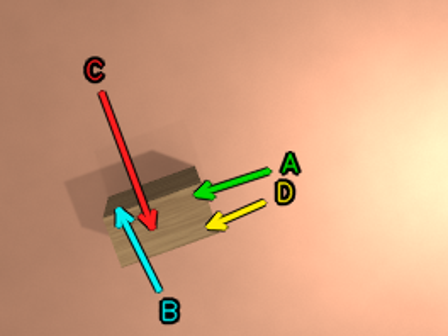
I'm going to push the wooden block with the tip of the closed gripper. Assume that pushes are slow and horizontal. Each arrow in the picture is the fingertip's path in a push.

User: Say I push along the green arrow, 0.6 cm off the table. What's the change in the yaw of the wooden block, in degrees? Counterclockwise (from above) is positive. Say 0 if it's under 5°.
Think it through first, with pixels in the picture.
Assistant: The push goes from [268, 171] to [197, 194].
In the picture, it goes mostly left.
The center of mass is at [160, 213]. Projected to the push's height, it's at [159, 207].
The push's line passes through the center of mass.
Pushing left, through the center of mass, slides it with almost no turn.
Answer: 0
